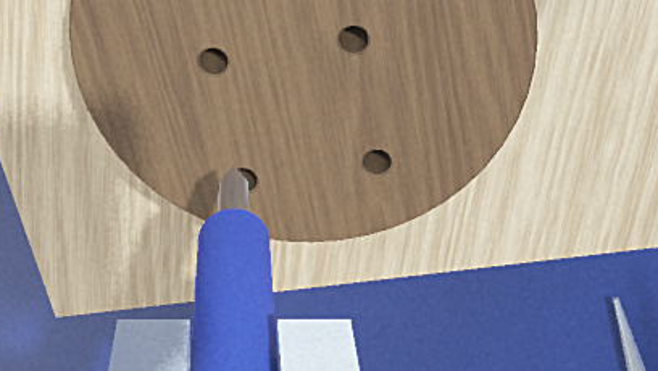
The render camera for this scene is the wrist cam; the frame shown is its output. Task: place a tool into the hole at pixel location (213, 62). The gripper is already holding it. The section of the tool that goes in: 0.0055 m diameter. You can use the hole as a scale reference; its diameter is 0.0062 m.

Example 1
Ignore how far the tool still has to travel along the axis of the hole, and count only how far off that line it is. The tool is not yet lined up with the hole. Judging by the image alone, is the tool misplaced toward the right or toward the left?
Toward the right
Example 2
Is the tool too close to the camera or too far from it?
Too far
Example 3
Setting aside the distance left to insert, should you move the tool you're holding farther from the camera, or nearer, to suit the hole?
Nearer
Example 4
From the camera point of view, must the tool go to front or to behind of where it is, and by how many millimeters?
To front, 8.3 mm
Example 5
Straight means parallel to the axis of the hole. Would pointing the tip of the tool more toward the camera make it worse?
No
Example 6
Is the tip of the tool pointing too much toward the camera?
No
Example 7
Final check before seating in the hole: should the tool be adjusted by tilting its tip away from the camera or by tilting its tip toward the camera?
It should be adjusted by tilting its tip 8.6° toward the camera.
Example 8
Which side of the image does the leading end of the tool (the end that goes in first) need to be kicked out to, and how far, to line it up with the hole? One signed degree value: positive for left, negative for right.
-4.0°
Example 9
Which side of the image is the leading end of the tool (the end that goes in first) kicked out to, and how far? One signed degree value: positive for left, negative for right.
4.0°
